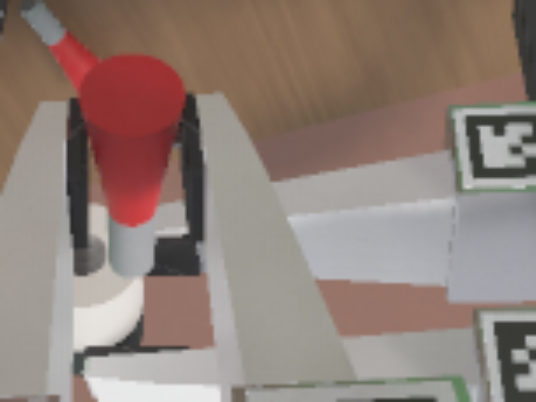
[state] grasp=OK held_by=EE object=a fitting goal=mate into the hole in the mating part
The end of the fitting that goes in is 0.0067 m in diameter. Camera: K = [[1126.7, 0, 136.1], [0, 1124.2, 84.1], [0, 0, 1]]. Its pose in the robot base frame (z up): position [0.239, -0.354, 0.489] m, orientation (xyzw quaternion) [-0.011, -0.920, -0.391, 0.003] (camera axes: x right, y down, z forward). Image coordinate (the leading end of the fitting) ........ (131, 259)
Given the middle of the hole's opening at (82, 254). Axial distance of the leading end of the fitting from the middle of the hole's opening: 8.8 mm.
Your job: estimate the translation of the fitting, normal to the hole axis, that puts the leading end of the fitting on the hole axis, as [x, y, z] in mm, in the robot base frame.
[7.6, -0.6, -6.2]
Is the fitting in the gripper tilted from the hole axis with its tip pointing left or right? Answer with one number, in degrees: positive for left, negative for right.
1.3
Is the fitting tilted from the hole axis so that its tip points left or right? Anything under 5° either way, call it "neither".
neither
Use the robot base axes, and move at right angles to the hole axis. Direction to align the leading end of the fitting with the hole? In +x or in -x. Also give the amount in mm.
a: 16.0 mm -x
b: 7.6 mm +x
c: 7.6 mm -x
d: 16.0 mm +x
b
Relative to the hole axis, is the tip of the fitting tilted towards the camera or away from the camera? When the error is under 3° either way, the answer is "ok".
ok
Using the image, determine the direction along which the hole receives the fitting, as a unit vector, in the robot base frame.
[0.00, 1.00, -0.09]
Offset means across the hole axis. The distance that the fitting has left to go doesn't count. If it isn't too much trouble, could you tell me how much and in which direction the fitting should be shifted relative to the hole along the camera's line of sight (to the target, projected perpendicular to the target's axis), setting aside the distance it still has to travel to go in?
6.7 mm away from the camera
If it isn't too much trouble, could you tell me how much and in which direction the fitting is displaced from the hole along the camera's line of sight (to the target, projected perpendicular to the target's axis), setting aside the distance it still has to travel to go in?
6.7 mm toward the camera
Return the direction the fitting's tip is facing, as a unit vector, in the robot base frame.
[0.02, 1.00, -0.07]
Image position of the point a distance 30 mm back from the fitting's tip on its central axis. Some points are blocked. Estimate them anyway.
(131, 134)
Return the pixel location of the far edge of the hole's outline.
(81, 232)
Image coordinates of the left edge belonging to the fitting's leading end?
(108, 261)
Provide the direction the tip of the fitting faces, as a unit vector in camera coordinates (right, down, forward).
[-0.01, 0.64, 0.77]
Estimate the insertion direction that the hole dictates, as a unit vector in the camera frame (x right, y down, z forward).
[0.02, 0.62, 0.78]
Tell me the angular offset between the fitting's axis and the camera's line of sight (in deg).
30.9°
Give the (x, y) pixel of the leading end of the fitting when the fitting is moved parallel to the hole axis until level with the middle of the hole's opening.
(132, 288)
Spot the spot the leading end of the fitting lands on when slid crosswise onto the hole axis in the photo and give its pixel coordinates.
(79, 223)
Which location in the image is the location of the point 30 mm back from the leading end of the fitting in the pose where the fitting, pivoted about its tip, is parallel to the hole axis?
(126, 138)
